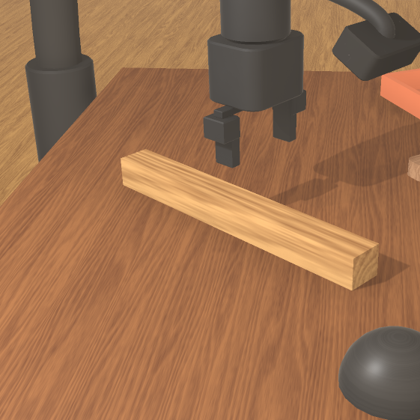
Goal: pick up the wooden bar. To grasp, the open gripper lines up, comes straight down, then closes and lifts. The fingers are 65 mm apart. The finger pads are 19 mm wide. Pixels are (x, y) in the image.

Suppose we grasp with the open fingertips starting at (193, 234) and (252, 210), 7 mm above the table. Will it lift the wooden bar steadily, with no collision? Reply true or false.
true
